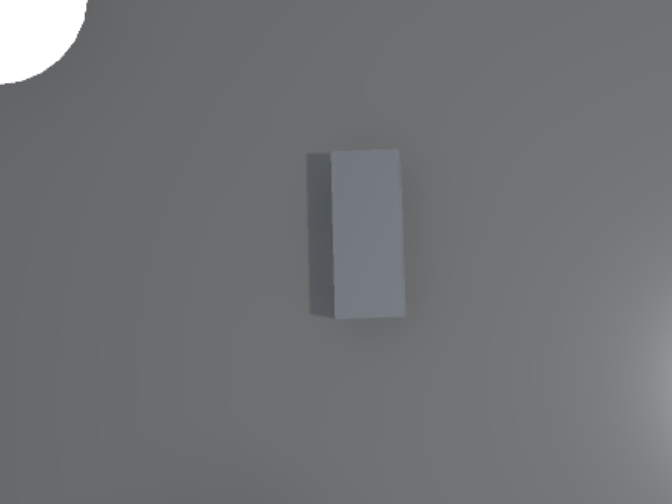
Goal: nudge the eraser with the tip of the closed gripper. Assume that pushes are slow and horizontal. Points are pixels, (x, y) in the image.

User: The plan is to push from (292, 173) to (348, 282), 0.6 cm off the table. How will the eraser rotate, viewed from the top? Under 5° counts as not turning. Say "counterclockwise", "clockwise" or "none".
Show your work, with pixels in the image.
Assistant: In the image, it goes mostly down.
The center of mass is at (369, 235).
The push's line passes left of the center of mass.
Pushing down, left of the center of mass, turns it counterclockwise.
Answer: counterclockwise
